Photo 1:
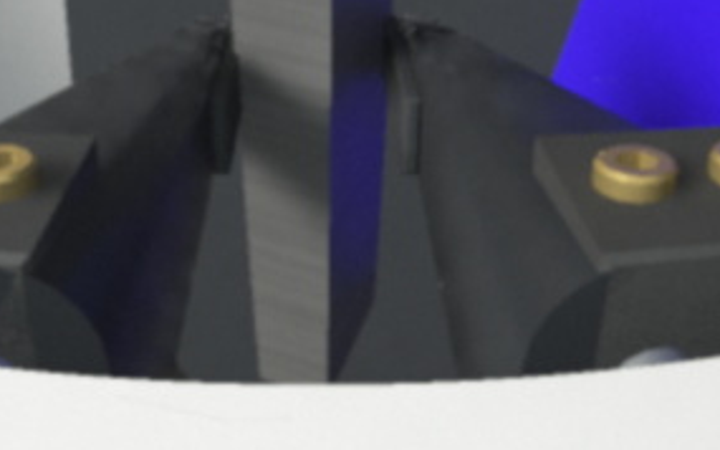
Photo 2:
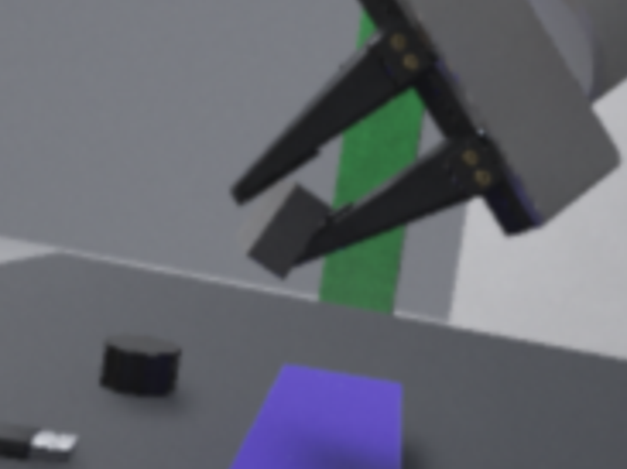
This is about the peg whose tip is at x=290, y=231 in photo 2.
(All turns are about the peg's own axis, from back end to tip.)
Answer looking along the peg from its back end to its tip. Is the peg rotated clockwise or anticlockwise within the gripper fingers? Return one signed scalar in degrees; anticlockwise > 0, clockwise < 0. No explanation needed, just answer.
-22

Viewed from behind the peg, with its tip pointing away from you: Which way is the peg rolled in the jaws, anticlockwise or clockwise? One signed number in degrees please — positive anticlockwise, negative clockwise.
-22

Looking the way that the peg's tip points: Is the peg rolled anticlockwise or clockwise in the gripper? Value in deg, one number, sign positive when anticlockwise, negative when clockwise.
-22

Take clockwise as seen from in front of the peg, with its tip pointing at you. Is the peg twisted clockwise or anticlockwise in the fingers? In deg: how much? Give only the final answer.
22° anticlockwise
